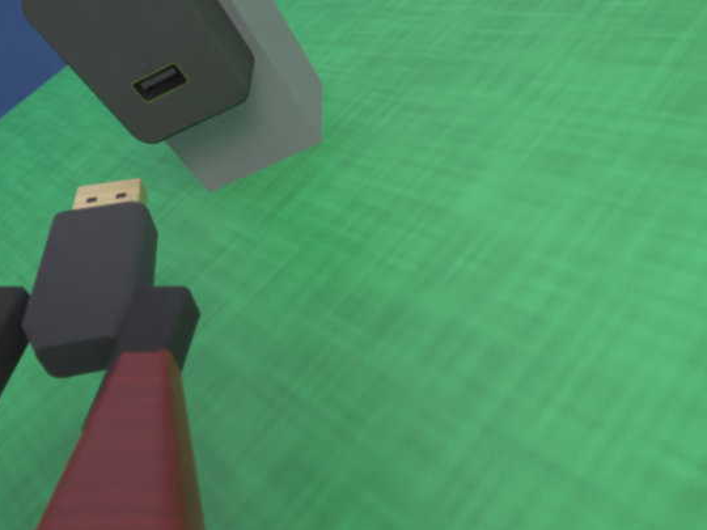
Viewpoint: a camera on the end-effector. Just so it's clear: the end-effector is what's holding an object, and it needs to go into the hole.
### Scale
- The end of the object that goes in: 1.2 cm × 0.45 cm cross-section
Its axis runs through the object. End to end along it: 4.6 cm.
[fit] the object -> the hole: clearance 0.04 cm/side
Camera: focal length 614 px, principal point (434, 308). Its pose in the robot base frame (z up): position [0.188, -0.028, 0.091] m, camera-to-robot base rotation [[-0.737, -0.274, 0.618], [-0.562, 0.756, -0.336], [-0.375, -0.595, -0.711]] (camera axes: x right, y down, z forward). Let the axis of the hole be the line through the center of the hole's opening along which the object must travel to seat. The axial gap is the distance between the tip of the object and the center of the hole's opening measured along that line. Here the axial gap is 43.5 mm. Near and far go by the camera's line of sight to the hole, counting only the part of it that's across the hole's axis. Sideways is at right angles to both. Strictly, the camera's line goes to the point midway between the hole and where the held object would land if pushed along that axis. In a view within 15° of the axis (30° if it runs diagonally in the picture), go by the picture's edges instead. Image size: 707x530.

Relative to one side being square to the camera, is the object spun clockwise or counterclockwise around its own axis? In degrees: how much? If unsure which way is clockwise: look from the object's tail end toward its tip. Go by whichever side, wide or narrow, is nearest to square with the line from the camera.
27.4° counterclockwise
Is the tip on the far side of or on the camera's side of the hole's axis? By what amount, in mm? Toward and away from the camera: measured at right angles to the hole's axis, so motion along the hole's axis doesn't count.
1.7 mm to the far side
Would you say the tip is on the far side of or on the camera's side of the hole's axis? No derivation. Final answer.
Far side
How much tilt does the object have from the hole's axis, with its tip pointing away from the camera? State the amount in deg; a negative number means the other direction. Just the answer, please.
+6.6
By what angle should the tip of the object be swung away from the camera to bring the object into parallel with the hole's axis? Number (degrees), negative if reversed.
-6.6
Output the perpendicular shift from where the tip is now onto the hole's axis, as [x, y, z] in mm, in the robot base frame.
[-1.4, -1.4, 0.1]
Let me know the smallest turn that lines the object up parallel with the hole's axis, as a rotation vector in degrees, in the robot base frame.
[0, 0, -8]
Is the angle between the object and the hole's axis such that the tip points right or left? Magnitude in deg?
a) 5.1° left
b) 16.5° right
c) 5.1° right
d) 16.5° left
a
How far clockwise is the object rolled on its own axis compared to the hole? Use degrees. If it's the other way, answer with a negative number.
+22.0
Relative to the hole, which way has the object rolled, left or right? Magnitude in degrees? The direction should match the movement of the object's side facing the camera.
22.0° right
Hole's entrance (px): (160, 83)
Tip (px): (113, 191)
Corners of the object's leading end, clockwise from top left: (77, 186), (141, 177), (148, 196), (86, 205)
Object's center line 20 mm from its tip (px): (102, 252)
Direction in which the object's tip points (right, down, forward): [-0.26, -0.68, 0.69]
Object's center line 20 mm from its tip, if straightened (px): (88, 258)
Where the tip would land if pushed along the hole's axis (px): (153, 86)
